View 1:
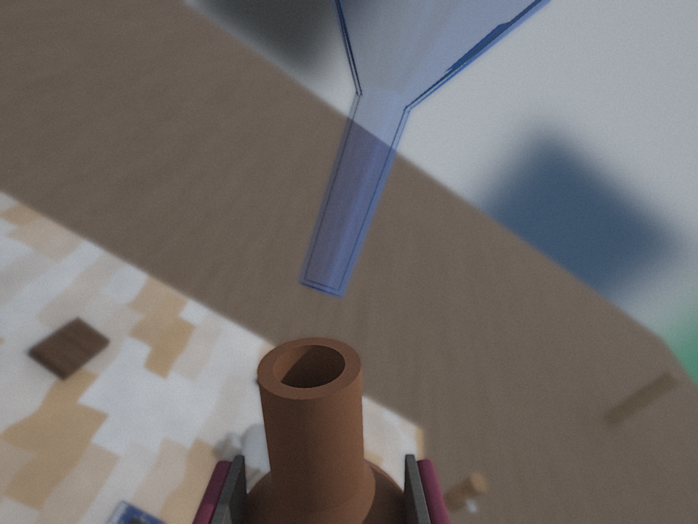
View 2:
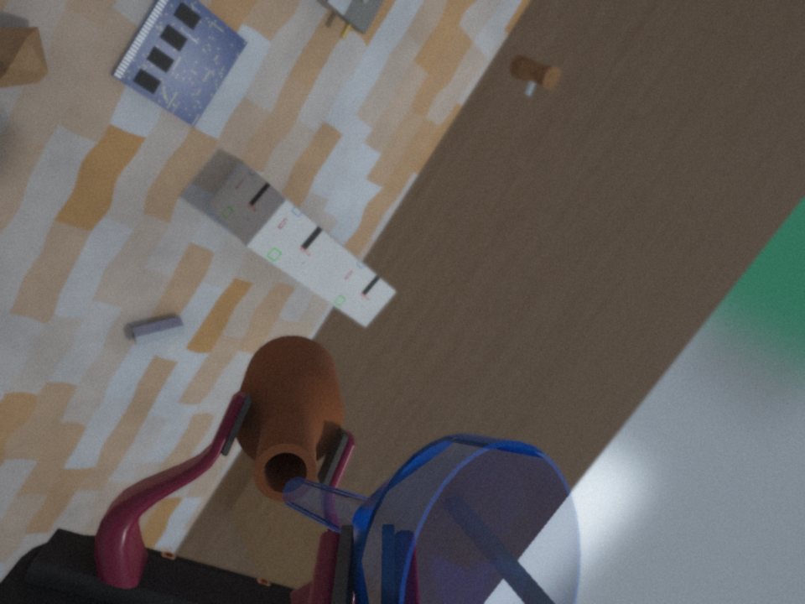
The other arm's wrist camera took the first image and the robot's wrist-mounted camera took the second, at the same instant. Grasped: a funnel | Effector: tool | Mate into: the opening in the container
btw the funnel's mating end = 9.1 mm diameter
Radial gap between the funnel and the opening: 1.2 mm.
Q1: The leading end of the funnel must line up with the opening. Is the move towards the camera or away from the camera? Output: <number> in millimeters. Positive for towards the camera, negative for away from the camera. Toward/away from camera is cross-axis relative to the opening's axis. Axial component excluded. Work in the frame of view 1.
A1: 2
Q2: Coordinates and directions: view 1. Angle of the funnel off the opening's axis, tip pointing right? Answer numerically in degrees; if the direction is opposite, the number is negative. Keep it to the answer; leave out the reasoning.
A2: -23
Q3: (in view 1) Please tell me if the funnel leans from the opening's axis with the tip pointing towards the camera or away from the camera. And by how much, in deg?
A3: Towards, 23°
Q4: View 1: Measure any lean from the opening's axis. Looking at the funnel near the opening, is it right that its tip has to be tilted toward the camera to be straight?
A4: No
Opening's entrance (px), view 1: (309, 365)
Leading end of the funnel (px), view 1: (319, 289)
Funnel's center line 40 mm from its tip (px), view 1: (402, 44)
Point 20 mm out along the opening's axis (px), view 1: (299, 247)
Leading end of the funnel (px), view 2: (296, 492)
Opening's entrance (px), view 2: (285, 472)
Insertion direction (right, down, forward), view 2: [-0.17, -0.17, 0.97]
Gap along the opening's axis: 12 mm
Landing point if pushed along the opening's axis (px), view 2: (296, 468)
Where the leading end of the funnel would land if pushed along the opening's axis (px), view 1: (324, 356)
